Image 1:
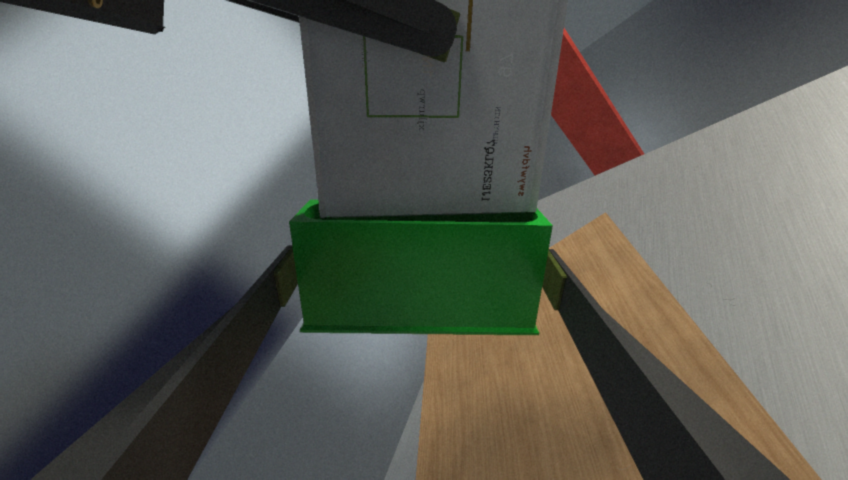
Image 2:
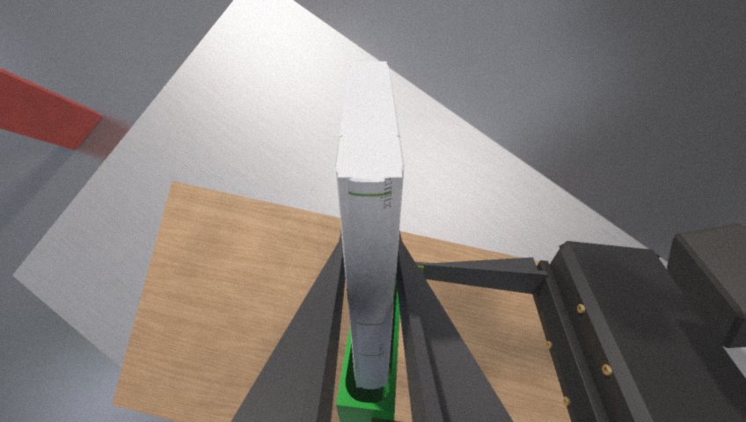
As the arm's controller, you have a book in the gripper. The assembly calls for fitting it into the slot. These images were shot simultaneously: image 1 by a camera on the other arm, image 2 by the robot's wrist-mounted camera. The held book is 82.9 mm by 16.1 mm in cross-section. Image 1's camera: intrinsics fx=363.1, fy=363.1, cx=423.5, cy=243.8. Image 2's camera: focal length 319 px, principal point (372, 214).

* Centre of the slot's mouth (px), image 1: (421, 211)
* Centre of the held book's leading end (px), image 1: (428, 208)
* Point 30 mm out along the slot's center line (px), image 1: (422, 130)
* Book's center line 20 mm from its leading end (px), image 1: (429, 157)
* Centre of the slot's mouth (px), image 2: (375, 315)
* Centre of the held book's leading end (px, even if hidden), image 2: (370, 310)
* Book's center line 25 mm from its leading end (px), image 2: (370, 283)
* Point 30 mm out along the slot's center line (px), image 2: (376, 282)
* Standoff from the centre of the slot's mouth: 0.2 mm
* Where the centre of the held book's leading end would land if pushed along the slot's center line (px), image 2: (370, 310)
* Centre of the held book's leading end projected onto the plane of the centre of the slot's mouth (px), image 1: (428, 208)
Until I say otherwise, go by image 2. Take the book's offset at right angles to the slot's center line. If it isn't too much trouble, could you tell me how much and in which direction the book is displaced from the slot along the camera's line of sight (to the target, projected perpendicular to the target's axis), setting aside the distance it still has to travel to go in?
3.0 mm away from the camera
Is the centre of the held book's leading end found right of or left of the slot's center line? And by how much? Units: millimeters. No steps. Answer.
2.7 mm left
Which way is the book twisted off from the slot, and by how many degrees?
Counterclockwise, 7°
